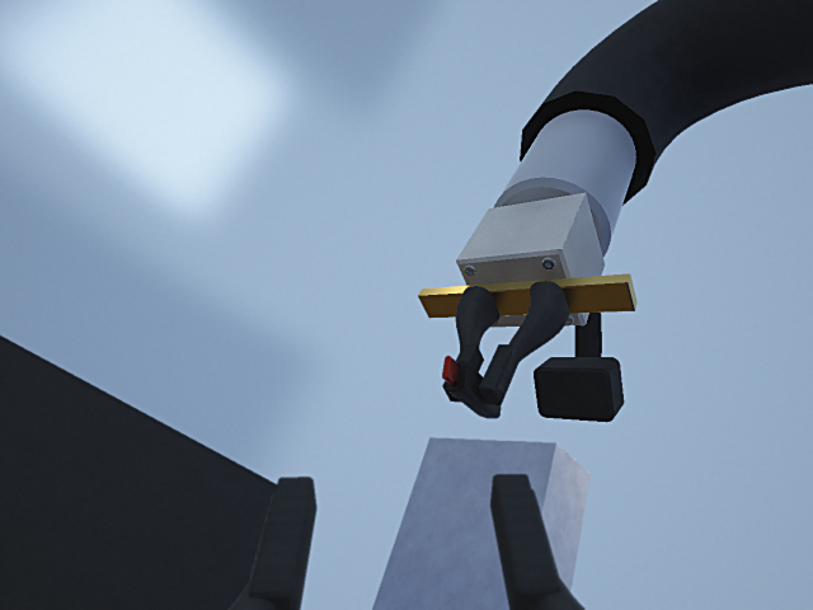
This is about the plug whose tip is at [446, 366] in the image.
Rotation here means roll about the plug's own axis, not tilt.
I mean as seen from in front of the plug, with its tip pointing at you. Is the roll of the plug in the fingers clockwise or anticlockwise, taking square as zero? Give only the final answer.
anticlockwise

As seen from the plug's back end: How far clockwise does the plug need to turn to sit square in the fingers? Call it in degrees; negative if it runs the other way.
-6

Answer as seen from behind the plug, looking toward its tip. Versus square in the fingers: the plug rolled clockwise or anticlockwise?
clockwise
